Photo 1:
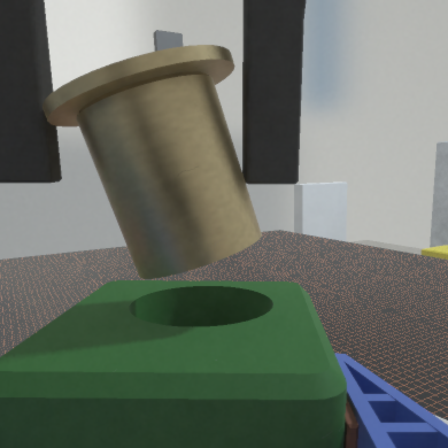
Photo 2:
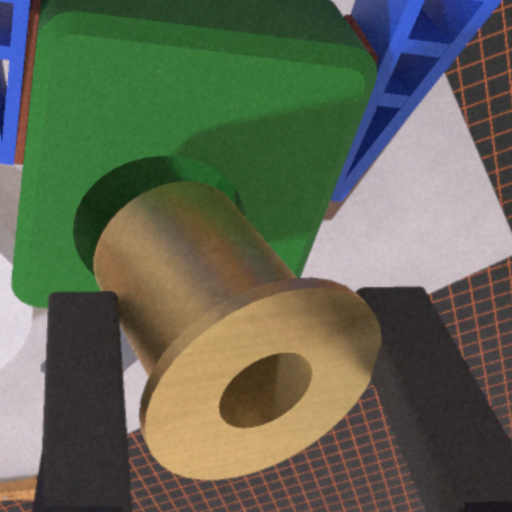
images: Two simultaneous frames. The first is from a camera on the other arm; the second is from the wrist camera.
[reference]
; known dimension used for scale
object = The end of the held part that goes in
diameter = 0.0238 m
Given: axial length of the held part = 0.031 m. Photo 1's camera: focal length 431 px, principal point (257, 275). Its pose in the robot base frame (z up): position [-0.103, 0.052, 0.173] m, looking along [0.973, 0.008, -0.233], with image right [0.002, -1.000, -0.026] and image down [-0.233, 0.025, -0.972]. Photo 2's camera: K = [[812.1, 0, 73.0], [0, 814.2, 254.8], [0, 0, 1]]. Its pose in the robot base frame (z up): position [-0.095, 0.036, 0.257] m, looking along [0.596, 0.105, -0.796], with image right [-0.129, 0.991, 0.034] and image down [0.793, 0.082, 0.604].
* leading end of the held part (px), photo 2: (167, 249)
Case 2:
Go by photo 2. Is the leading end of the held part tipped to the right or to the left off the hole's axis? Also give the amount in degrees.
18° left
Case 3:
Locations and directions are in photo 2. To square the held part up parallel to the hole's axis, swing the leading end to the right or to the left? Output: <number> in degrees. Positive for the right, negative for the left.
18
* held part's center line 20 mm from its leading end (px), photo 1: (163, 147)
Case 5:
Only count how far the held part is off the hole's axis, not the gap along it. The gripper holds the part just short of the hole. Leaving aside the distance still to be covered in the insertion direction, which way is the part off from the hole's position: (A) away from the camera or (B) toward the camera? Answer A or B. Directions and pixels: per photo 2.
B
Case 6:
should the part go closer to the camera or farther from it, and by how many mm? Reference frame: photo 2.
farther from the camera, 4.3 mm
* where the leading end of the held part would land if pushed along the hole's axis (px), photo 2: (161, 208)
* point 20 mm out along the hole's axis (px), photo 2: (170, 310)
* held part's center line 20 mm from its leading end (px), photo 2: (227, 335)
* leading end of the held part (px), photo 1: (201, 253)
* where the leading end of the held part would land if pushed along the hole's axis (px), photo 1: (202, 309)
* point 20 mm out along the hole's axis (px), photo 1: (200, 202)
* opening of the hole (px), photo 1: (202, 303)
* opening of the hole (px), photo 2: (159, 230)
